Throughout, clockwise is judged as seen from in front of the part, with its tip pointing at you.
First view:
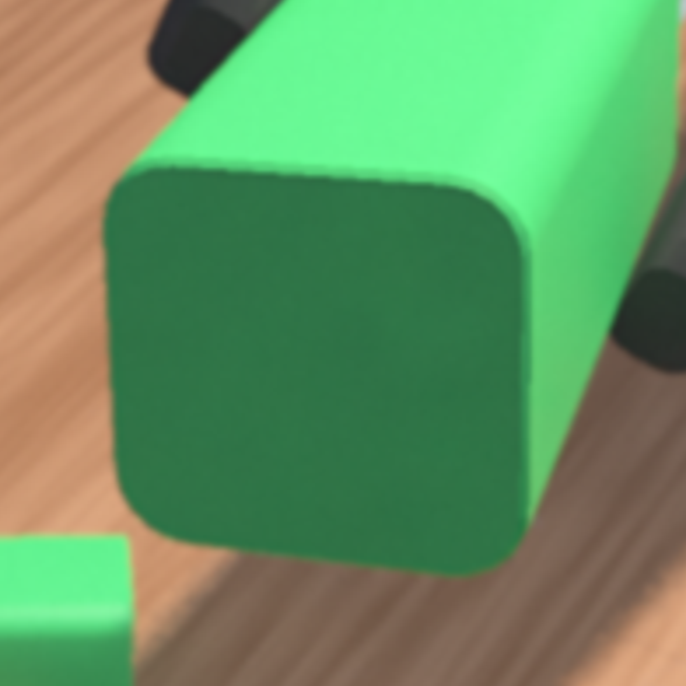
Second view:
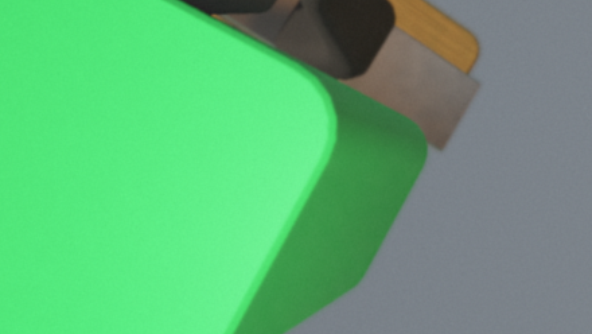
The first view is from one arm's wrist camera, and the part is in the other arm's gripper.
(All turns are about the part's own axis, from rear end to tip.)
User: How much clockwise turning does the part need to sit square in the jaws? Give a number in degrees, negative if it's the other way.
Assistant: 28.1
